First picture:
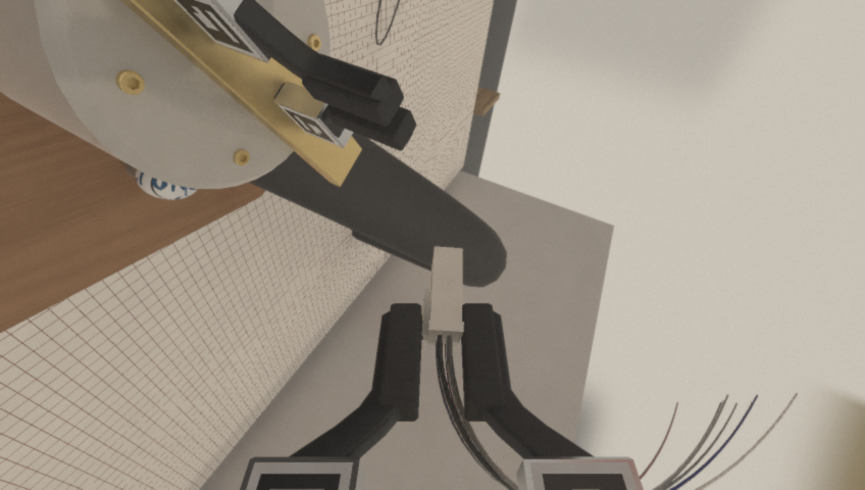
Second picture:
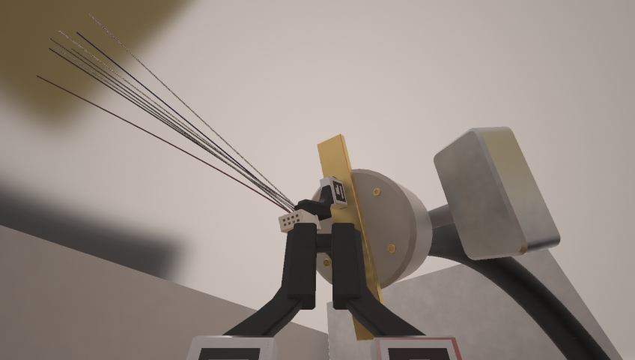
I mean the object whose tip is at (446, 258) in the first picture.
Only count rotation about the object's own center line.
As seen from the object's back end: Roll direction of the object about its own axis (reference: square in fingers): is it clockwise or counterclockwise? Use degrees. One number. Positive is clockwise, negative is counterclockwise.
5
